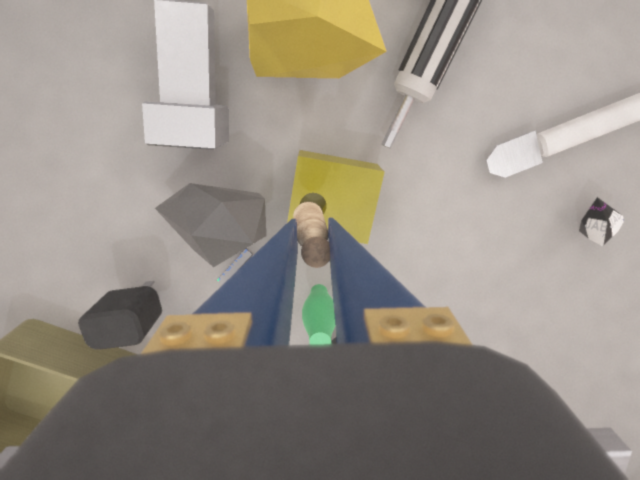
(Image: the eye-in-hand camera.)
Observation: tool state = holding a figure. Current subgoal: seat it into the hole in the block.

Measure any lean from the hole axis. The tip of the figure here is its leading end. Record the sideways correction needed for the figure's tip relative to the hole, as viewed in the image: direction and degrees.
Right, 6.0°
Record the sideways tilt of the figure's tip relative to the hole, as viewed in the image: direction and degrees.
Left, 6.0°
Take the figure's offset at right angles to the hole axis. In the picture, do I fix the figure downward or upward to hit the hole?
Fix it downward in the picture.
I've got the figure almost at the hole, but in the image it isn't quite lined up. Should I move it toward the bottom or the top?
bottom
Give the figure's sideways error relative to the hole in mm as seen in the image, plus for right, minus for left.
-3 mm
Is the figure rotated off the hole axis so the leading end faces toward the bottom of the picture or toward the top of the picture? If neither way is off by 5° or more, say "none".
Up
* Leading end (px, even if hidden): (307, 215)
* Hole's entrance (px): (313, 206)
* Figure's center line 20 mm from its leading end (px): (311, 231)
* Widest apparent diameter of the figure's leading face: 27 px
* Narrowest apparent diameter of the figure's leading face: 25 px
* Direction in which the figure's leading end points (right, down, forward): [-0.12, -0.44, 0.89]
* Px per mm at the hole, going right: 1.7
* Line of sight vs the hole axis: 14.5°
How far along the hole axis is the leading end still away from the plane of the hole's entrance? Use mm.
Can't tell exactly when looking along the axis: about 23 to 48 mm. A look from the side would help.
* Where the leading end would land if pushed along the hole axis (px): (308, 203)
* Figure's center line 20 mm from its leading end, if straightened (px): (307, 226)
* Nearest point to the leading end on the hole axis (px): (312, 218)
